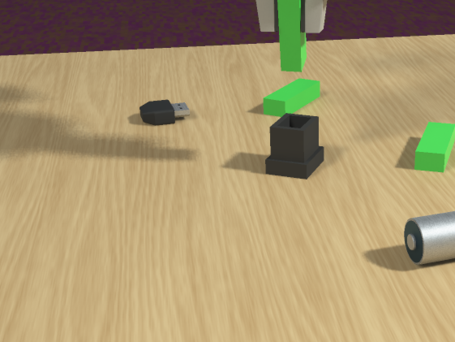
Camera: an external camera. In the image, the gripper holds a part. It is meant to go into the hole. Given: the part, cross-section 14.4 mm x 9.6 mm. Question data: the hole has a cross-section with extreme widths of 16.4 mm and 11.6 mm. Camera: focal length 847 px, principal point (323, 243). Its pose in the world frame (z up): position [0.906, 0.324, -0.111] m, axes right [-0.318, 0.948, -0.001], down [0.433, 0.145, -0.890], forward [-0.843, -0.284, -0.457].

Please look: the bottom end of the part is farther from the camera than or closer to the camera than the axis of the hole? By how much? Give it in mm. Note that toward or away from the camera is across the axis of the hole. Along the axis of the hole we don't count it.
0 mm
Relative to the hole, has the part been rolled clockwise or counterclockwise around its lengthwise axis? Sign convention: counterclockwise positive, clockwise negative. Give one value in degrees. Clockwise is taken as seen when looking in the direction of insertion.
10
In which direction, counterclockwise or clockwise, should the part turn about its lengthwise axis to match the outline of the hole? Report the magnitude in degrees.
clockwise, 10°
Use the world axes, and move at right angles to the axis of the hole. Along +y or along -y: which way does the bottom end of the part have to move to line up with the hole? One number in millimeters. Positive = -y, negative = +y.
0
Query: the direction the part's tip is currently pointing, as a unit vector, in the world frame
[-0.20, -0.05, -0.98]
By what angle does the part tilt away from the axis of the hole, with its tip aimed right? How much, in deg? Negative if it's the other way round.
1
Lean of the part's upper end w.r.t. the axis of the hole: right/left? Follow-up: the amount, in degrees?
left, 1°
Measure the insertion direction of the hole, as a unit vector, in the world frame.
[0.00, 0.00, -1.00]
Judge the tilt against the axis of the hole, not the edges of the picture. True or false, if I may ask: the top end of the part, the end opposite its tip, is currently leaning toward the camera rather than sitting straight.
True
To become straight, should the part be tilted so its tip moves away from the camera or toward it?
It should be tilted so its tip moves toward the camera.
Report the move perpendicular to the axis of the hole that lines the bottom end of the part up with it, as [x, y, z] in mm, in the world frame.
[0.0, -0.1, 0.0]
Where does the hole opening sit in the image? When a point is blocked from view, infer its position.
(294, 121)
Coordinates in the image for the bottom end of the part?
(293, 64)
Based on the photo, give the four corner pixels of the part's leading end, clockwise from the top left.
(286, 56), (306, 57), (301, 72), (281, 70)
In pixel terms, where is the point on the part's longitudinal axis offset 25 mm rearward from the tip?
(291, 13)
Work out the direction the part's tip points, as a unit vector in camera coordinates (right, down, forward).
[0.01, 0.77, 0.63]
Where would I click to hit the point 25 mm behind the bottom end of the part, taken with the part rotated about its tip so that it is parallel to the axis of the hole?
(292, 9)
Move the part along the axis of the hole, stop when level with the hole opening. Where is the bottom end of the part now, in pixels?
(294, 121)
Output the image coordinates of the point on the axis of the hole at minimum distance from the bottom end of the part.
(293, 64)
